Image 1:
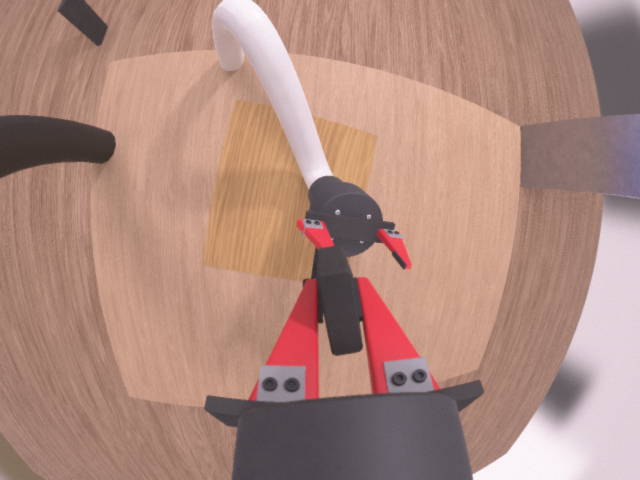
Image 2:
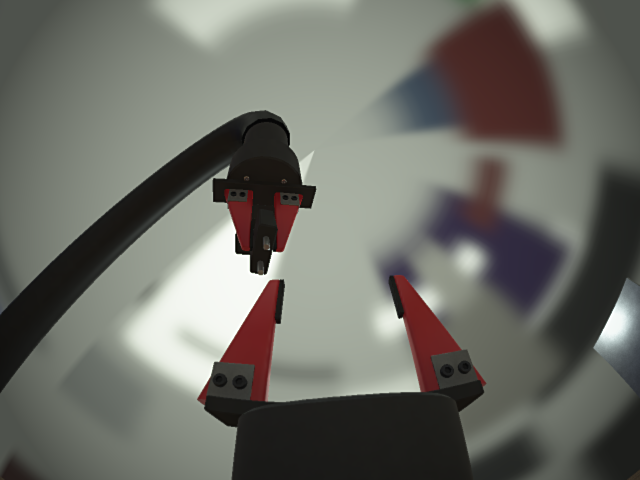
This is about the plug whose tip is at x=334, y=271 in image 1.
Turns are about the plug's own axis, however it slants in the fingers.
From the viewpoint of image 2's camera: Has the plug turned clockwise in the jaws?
Yes
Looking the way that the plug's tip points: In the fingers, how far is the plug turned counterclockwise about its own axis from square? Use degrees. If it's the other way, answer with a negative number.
8
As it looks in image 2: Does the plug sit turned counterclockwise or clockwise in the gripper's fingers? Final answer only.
Clockwise
